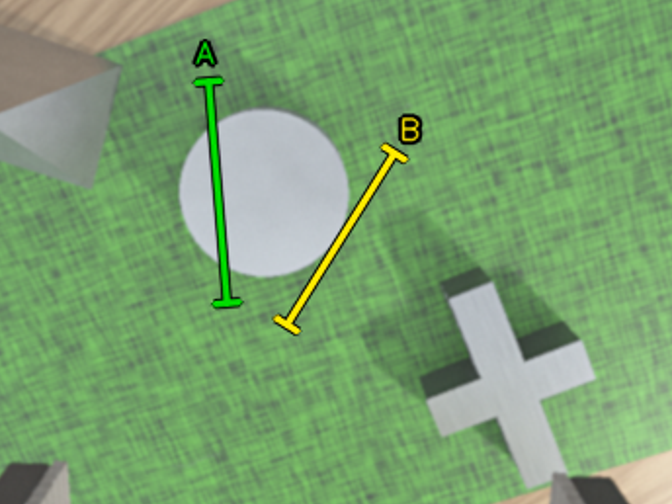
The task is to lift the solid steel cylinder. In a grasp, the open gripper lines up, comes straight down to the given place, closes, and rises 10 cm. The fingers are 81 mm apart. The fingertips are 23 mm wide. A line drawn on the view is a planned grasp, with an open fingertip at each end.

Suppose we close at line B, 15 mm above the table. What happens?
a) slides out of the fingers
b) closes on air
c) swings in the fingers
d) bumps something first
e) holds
a
